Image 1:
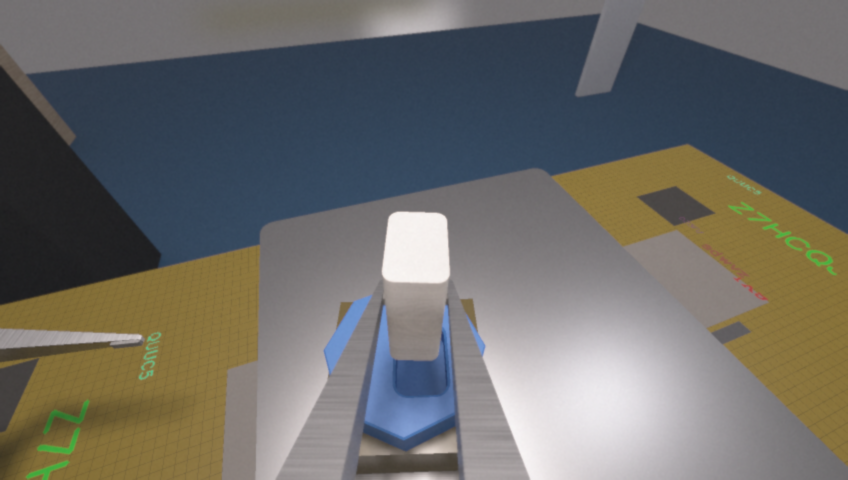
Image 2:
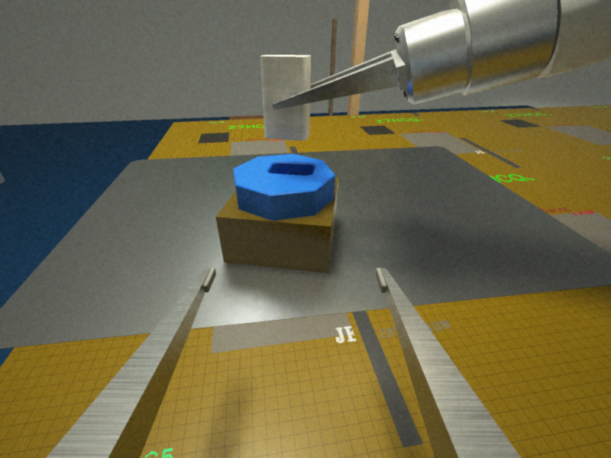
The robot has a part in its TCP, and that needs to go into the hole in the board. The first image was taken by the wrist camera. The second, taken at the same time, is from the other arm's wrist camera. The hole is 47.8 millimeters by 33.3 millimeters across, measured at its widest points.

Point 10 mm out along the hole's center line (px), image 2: [291, 159]
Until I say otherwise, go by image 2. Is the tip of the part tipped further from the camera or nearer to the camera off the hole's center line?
Nearer
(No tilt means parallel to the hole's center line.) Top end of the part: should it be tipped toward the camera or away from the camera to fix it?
toward
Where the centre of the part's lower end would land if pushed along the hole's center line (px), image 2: [288, 168]
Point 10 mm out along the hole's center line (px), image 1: [420, 350]
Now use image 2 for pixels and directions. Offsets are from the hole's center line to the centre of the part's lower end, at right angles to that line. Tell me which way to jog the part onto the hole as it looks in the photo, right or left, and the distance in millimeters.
Right, 3.6 millimeters
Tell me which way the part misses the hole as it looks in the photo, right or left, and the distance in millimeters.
Left, 3.6 millimeters
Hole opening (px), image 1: [420, 357]
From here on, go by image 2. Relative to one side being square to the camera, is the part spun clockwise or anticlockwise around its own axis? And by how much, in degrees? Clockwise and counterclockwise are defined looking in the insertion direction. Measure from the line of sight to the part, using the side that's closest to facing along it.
Clockwise, 14°
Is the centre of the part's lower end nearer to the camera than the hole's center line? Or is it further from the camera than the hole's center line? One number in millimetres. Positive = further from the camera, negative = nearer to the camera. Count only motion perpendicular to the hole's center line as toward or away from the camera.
-2.3
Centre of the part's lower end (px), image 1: [415, 326]
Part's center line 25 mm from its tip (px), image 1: [415, 302]
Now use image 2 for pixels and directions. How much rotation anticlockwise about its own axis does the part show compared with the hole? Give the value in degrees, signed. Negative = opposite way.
-2
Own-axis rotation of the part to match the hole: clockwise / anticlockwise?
Anticlockwise
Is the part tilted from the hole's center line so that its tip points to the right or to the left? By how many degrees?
Left, 1°
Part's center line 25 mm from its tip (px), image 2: [287, 109]
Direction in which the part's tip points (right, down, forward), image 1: [-0.03, 0.70, 0.72]
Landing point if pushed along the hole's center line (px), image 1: [416, 352]
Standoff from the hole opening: 35.2 mm
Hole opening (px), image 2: [291, 167]
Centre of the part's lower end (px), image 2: [287, 136]
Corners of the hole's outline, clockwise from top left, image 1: [396, 325], [443, 324], [448, 393], [394, 395]
